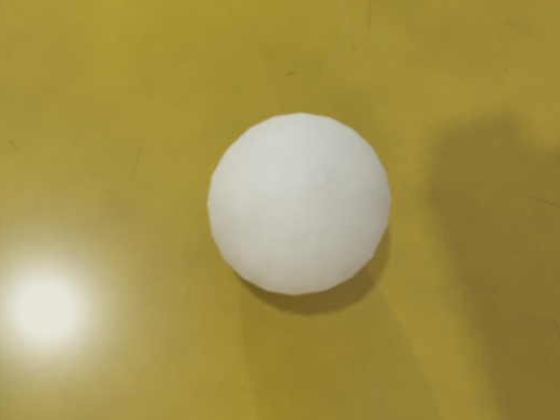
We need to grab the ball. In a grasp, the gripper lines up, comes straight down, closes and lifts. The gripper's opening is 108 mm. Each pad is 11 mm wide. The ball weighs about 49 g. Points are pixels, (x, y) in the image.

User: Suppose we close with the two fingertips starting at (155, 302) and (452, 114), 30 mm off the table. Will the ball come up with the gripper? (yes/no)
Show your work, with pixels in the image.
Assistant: Way in: clear.
The fingers overlap it by 24 mm from their tips.
Width at the pads: 53 mm
Once gripped, the pads press on it about 10° from head-on.
Weight: about 49 g
Center of mass: (296, 206), 2 mm horizontally from the middle of where it's gripped
The pads can hold that.
Answer: yes
